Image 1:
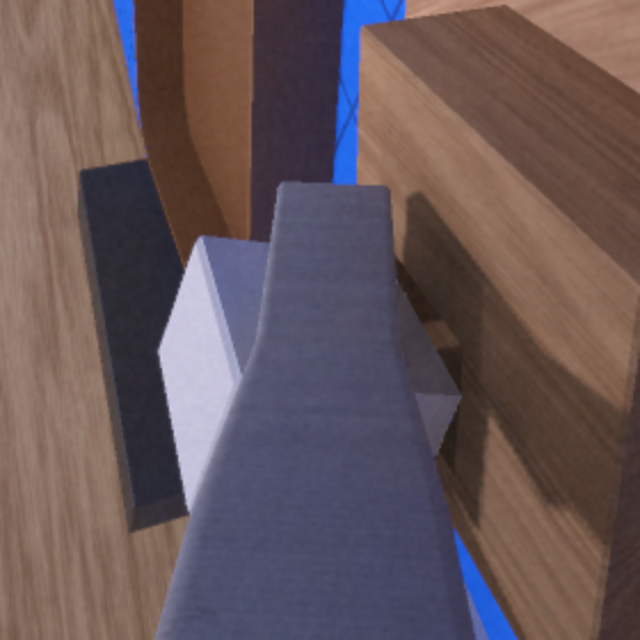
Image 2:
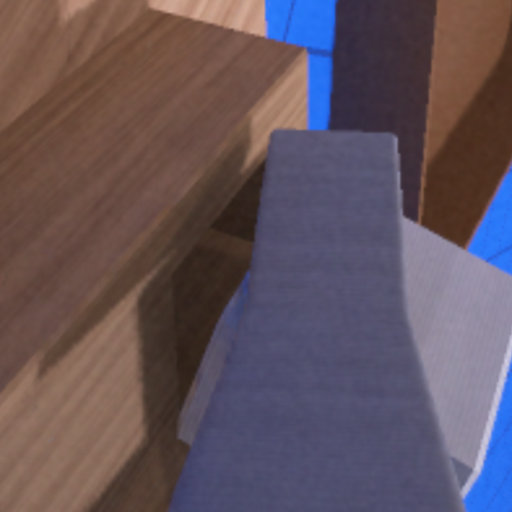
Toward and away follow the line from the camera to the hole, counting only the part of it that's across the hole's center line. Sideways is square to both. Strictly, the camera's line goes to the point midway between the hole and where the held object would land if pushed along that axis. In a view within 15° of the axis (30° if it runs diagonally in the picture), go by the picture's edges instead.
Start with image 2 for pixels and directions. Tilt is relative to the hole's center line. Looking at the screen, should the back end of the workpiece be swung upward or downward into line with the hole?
upward
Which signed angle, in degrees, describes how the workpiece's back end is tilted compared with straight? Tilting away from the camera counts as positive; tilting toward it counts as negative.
+16°
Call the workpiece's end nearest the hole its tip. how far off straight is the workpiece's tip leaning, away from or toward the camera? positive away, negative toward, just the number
-16°
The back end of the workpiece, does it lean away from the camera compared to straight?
Yes
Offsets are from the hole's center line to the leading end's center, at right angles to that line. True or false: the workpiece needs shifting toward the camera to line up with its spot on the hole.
False
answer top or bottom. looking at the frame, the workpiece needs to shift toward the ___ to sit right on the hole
top
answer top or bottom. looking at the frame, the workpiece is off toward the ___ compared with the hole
bottom
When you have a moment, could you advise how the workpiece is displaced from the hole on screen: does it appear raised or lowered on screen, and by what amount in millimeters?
Lowered, 2.5 mm
